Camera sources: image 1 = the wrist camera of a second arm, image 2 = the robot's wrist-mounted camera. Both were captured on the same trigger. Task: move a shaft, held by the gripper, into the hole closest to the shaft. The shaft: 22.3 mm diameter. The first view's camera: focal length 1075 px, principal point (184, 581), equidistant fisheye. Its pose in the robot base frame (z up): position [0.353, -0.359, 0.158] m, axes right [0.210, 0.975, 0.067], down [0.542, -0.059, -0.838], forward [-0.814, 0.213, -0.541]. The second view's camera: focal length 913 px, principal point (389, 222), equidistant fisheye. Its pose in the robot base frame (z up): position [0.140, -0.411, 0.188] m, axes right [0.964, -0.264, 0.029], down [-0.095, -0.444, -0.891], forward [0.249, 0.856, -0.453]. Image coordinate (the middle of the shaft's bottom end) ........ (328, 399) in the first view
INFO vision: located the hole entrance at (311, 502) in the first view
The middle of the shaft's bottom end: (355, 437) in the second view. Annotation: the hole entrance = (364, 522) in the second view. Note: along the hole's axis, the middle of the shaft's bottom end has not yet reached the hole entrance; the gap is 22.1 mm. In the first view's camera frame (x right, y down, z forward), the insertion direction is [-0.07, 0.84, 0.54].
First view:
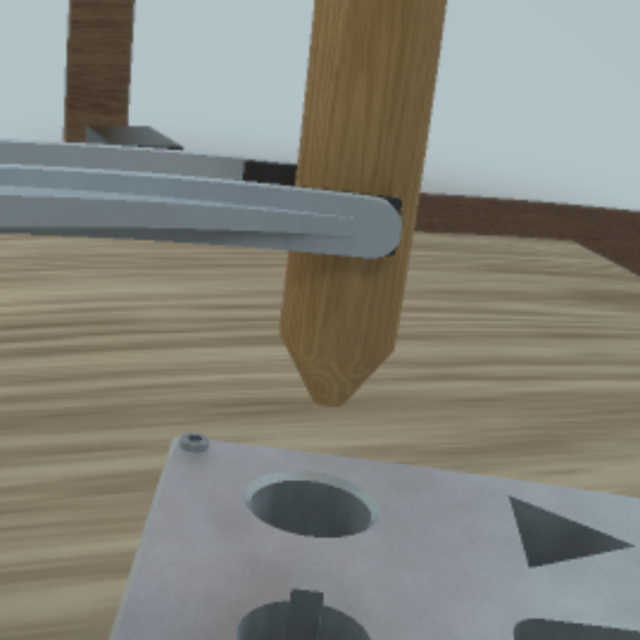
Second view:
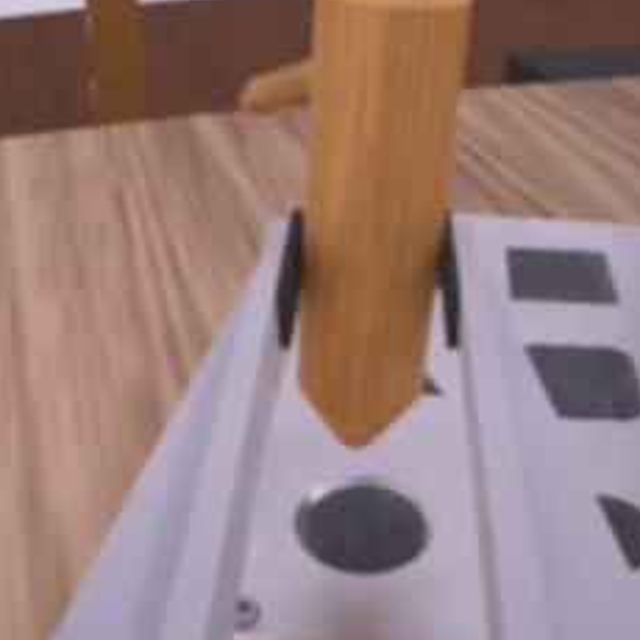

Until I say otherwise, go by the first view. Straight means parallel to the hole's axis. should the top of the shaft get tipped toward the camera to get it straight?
no
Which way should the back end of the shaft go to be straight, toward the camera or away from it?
Away from the camera, by 3°.
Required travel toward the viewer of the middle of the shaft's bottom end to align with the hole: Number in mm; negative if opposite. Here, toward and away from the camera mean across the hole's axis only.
2.1
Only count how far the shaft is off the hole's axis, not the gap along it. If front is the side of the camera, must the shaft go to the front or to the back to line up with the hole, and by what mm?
To the front, 2.1 mm.
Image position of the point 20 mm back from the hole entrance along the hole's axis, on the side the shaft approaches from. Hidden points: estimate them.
(324, 412)
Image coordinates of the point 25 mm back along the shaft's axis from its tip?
(345, 280)
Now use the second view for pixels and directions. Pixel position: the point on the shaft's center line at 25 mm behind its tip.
(364, 324)
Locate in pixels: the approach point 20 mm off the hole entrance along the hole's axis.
(365, 447)
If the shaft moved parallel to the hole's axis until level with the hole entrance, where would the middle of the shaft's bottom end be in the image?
(354, 520)
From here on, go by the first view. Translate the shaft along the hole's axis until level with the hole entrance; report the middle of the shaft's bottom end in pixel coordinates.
(314, 498)
